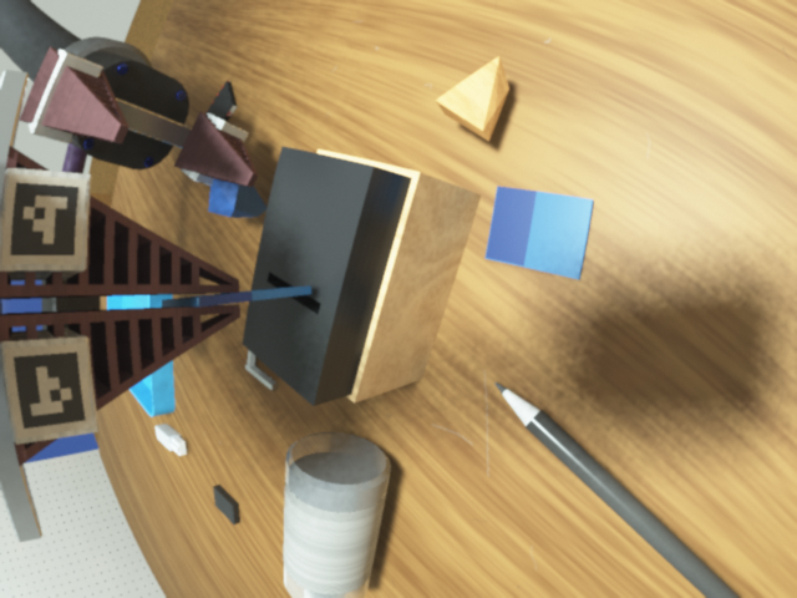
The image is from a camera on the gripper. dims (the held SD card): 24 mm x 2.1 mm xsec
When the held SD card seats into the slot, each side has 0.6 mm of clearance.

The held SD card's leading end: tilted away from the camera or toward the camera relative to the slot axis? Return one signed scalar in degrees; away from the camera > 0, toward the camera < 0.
-0.5
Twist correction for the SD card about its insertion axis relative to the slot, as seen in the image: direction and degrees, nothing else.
clockwise 23.6°
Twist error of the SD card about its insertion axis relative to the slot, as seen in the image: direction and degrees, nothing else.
counterclockwise 23.6°
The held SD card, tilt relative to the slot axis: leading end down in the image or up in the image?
Up
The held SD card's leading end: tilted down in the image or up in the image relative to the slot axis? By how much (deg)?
2.6° up
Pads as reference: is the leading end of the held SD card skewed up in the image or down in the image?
Up
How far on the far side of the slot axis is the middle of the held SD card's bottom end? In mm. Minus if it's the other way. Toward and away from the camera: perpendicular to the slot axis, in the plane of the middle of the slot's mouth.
-0.1
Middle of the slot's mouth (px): (291,291)
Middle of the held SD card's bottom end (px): (284,291)
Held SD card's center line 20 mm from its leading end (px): (221,298)
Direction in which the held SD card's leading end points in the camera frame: [0.61, -0.09, 0.79]
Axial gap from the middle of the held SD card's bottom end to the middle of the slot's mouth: 2.6 mm
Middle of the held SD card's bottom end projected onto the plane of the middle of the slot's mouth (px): (291,291)
